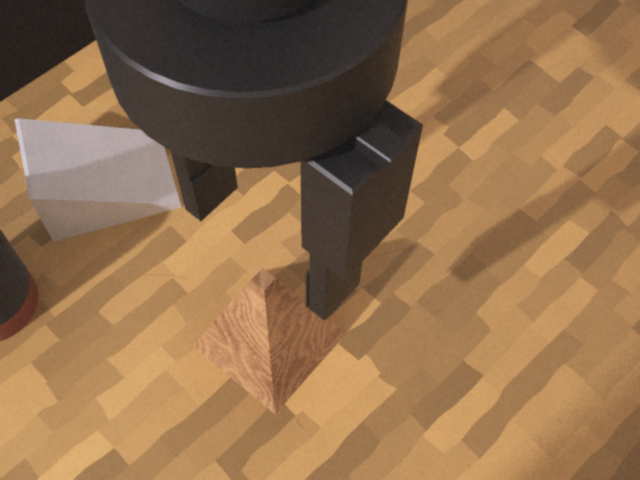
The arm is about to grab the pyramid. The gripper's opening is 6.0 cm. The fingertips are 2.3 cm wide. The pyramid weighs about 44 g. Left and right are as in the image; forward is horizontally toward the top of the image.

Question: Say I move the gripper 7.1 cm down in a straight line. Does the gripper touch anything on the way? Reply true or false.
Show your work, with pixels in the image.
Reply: Path of the gripper's tip: (270, 244) to (276, 311)
Height above the table: 6.7 cm to -0.4 cm
After 5.3 cm, a finger hits the pyramid at (306, 352).
Answer: true
